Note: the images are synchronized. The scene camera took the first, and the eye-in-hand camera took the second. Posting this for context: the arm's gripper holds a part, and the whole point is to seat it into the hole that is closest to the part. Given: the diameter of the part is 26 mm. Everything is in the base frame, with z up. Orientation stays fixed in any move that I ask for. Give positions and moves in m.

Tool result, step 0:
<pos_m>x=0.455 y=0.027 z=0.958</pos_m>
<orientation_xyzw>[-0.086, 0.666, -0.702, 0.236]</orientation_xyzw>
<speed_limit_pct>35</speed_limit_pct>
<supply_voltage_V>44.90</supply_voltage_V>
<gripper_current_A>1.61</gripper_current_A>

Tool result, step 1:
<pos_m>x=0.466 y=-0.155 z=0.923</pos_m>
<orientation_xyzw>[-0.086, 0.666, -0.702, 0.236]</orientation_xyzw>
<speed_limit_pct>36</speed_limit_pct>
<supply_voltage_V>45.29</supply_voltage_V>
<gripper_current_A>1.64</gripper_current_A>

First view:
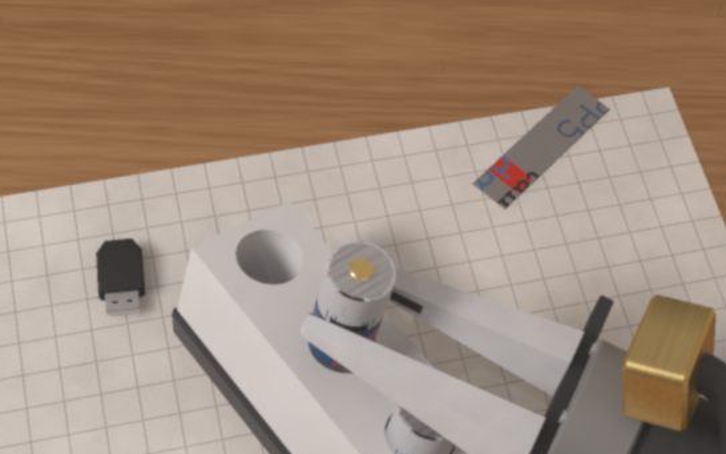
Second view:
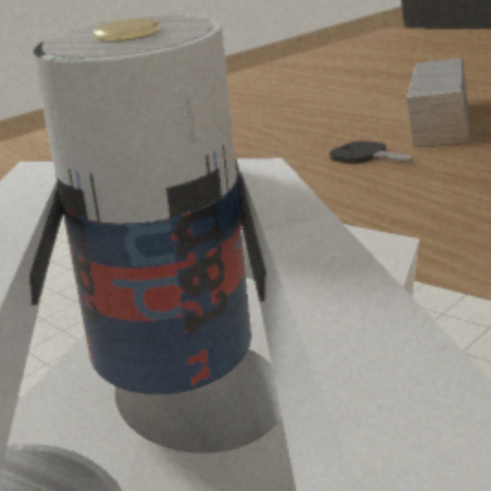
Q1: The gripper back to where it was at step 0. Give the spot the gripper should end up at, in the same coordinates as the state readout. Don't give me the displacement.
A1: x=0.455 y=0.027 z=0.958
